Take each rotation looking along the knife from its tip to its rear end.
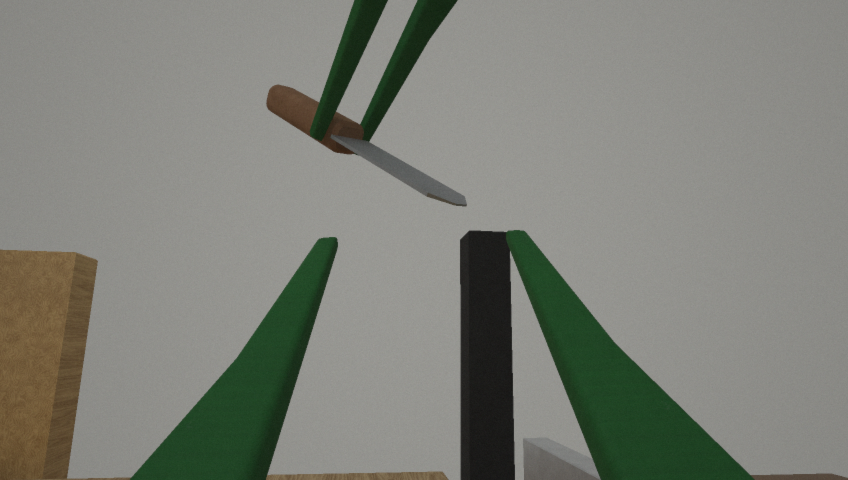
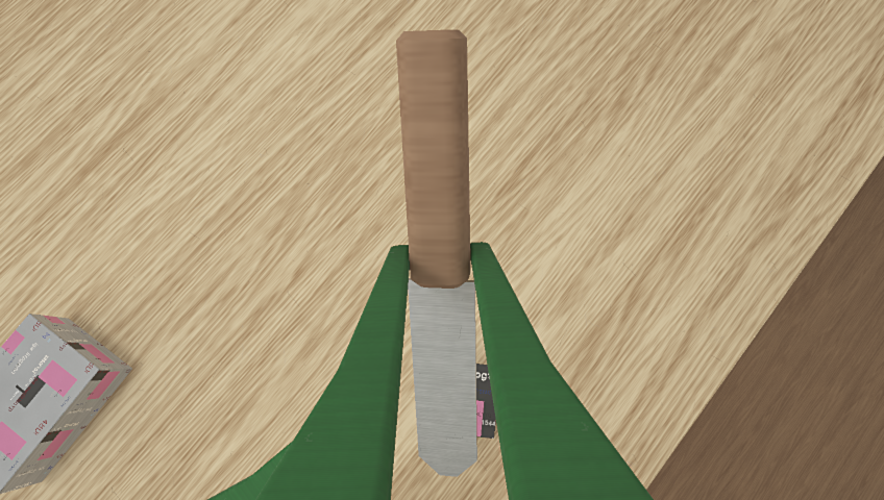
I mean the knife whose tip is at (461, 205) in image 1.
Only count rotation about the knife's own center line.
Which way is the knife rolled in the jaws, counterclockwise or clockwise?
Counterclockwise
